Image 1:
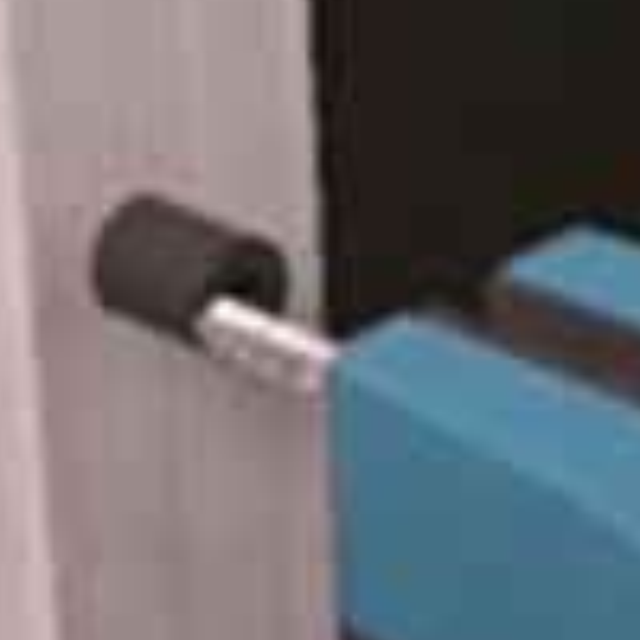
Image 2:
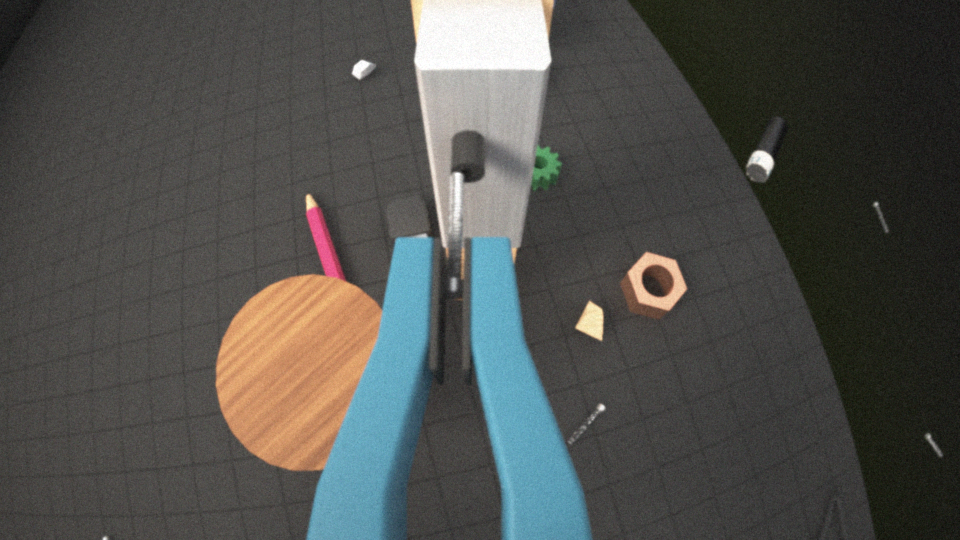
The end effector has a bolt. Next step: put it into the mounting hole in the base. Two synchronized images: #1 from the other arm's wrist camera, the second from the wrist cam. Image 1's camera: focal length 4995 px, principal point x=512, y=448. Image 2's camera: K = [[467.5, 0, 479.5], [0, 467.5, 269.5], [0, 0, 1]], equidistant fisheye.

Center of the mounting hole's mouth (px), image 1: x=243, y=298
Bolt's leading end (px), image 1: x=217, y=324
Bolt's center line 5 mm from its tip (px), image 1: x=279, y=349
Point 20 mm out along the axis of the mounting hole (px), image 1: x=499, y=402
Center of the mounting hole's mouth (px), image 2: x=467, y=173
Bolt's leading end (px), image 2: x=457, y=175
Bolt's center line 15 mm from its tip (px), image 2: x=455, y=237
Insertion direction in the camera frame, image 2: [0.00, -0.92, 0.40]
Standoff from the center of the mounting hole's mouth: 0.0002 m
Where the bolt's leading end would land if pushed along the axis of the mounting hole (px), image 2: x=457, y=175
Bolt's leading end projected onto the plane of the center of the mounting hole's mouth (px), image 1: x=215, y=323
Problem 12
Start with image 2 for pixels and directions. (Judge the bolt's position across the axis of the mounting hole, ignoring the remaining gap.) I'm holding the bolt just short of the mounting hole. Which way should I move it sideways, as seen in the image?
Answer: Right.
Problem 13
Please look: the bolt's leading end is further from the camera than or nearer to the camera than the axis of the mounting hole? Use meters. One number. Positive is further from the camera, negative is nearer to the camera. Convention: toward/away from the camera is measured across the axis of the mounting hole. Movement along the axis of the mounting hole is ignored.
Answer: 0.0008
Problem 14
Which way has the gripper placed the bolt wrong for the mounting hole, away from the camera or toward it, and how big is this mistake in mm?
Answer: Away from the camera, 0.8 mm.
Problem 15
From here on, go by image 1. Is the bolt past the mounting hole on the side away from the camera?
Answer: No
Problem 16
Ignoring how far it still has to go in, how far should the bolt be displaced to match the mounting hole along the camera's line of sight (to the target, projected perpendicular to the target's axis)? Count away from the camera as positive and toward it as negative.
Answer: +1.5 mm
